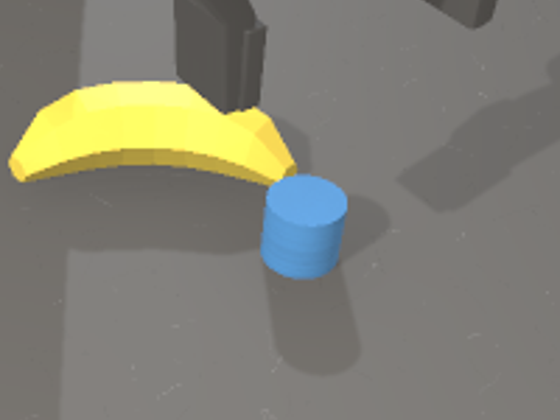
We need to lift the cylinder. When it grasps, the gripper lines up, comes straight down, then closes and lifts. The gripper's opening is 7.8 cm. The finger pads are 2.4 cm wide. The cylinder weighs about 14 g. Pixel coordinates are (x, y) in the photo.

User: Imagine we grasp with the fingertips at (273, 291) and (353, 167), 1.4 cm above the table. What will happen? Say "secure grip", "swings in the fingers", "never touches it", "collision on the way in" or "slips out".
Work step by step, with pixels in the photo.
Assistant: Way in: clear.
The fingers overlap it by 1.0 cm from their tips.
Width at the pads: 2.7 cm
Once gripped, the pads press on it head-on.
Weight: about 14 g
Center of mass: (303, 226), 0.4 cm horizontally from the middle of where it's gripped
The pads can hold that.
Answer: secure grip
